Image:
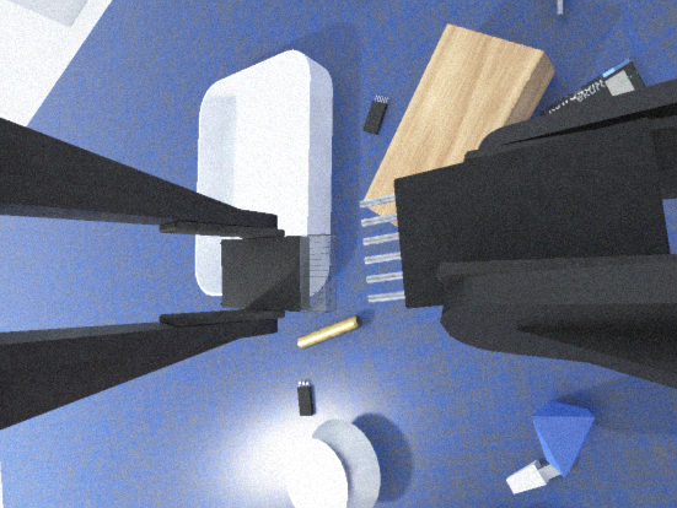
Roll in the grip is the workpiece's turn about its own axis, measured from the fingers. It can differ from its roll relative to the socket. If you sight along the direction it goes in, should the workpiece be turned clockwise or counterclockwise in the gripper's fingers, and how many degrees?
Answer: Clockwise, 31.8 degrees

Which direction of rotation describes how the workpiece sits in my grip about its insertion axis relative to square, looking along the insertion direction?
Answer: Counterclockwise

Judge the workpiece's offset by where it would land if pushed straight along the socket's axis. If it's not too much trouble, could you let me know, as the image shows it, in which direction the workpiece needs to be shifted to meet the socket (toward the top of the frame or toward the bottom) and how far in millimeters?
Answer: Toward the bottom of the frame, 3.6 mm

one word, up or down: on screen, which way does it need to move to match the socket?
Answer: down

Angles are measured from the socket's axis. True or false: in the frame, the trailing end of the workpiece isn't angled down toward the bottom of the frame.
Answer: True

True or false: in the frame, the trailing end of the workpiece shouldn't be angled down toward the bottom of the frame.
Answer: False

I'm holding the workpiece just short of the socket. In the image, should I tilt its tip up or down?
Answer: Up

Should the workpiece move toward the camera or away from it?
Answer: away

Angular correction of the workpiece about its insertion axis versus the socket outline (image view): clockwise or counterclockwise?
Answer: counterclockwise

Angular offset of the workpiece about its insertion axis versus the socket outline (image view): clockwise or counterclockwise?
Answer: clockwise

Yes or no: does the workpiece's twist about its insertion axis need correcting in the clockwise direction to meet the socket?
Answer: No
